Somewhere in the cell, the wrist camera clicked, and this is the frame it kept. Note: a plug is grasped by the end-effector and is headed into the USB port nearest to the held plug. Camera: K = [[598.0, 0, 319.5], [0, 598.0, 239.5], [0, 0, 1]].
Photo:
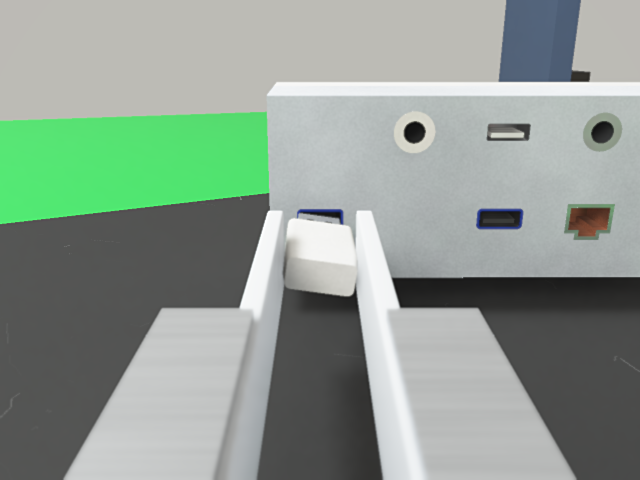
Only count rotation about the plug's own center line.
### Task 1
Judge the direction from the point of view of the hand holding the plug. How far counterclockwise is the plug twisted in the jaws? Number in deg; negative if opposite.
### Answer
-8.6
